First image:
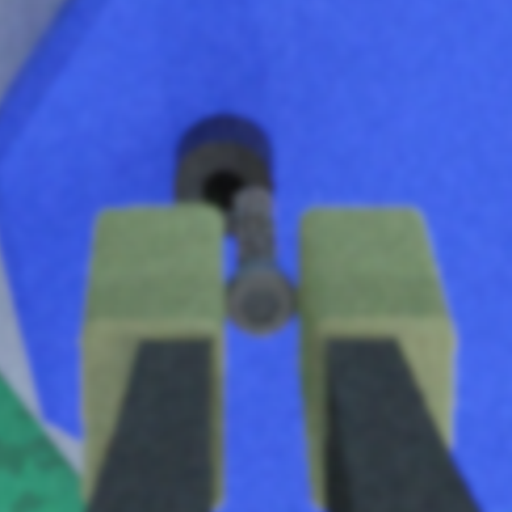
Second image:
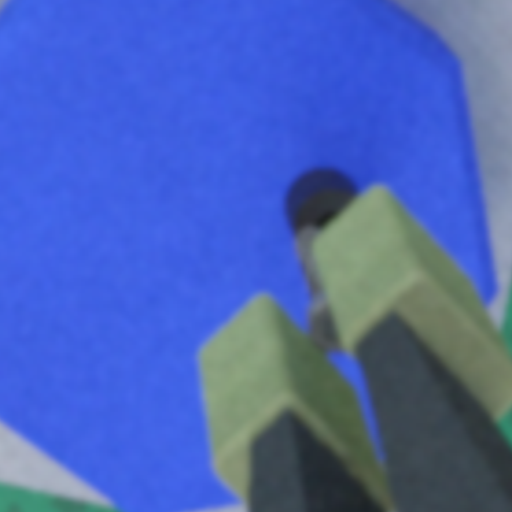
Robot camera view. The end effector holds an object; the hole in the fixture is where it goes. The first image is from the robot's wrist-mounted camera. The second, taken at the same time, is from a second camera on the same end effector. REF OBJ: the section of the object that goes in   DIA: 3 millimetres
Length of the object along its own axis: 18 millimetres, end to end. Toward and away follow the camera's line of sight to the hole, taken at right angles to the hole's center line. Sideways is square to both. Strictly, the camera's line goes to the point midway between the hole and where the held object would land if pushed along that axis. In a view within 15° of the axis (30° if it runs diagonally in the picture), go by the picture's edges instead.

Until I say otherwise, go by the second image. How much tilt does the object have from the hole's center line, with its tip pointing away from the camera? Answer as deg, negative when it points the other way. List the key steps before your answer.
If it were straight, the object would be seen about 20° from end-on
It's seen about 21° from end-on
Its back end leans 21 - 20 = 1° farther from the camera, so its tip points closer to the camera
So: -1
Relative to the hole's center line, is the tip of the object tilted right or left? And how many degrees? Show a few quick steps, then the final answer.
Tip at (310, 244)
10 mm back along its center line: (324, 288)
If it were straight, that would be at (326, 286)
The difference has a component of 2.4 px left
At about 11.95 px/mm, that's 2.4 / 11.95 = 0.2 mm
Its back end leans asin(0.2 / 10) = 1° that way, so its tip points right
So: Right, 1°
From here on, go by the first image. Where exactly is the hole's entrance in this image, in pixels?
(223, 190)
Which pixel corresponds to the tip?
(253, 207)
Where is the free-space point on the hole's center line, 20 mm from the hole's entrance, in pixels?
(219, 300)
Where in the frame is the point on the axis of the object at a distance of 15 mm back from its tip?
(259, 288)
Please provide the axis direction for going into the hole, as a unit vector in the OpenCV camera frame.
[-0.01, -0.35, 0.94]
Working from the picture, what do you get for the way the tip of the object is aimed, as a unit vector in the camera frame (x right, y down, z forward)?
[-0.03, -0.35, 0.94]
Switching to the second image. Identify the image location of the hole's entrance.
(333, 230)
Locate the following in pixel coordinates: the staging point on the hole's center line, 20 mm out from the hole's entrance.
(368, 317)
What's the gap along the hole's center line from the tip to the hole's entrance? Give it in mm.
1.1 mm
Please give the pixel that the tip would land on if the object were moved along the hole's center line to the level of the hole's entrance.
(309, 240)
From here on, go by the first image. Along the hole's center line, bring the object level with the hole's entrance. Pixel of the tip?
(253, 202)
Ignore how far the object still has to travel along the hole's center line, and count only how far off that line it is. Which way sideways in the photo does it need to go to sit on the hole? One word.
left
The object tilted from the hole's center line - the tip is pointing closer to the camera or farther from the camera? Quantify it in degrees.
0°
